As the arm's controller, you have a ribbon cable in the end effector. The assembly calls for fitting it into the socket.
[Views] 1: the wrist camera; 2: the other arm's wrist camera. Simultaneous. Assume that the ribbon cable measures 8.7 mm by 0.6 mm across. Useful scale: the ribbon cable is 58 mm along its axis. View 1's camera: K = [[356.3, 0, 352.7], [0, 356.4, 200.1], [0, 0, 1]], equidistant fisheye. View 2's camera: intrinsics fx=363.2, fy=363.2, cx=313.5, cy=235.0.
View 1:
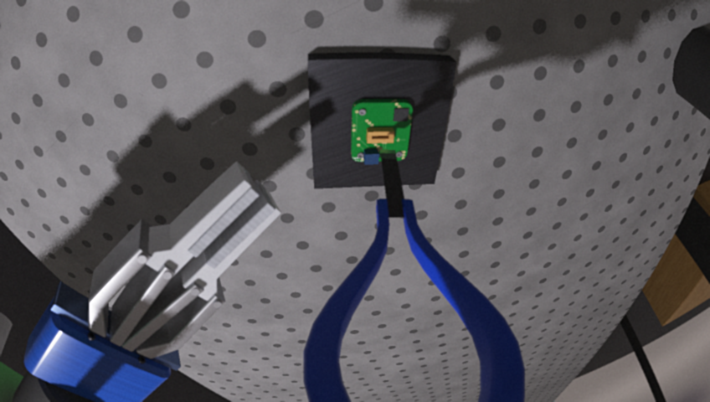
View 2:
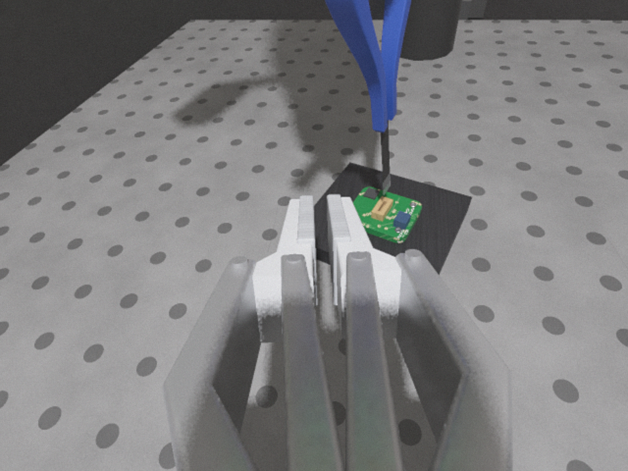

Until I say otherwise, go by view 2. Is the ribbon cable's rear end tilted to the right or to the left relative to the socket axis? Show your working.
Tip at (386, 189)
30 mm back along its center line: (385, 149)
If it were straight, that would be at (390, 147)
The difference has a component of 5.2 px to the left
At about 1.88 px/mm, that's 5.2 / 1.88 = 2.8 mm
Its rear end leans asin(2.8 / 30) = 5° that way, so its tip points to the right
Final answer: Left
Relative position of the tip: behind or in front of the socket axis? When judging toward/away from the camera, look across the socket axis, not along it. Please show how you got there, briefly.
View 2: tip at (386, 189), socket at (382, 205)
View 1: tip at (387, 150), socket at (380, 137)
Let g be the gap along the axis, d the offset away from view 2's camera, and s the offset to the right in view 2
s ≈ 1.9 mm
In view 2 it looks 9.7 mm out along the axis: 0.73 g + 0.69 d = 9.7
In view 1 it looks 1.7 mm across the axis (right is positive): 1.0 d + 0.04 s = 1.7
Solving: g = 11.8 mm, d = 1.6 mm
Final answer: Behind
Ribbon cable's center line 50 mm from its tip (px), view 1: (396, 205)
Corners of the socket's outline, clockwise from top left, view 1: (372, 136), (389, 135), (389, 138), (372, 139)
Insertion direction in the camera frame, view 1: [-0.09, -0.66, 0.75]
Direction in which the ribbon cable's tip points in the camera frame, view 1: [0.00, -0.61, 0.79]
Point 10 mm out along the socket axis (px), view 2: (383, 193)
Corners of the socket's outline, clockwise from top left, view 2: (384, 200), (387, 201), (380, 211), (377, 210)
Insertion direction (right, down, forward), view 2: [0.08, 0.67, 0.74]
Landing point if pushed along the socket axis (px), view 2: (385, 204)
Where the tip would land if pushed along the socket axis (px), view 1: (384, 139)
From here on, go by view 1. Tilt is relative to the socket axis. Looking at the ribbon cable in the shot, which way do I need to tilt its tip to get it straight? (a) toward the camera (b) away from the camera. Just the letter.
a
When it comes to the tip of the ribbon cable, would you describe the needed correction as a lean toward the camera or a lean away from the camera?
Toward
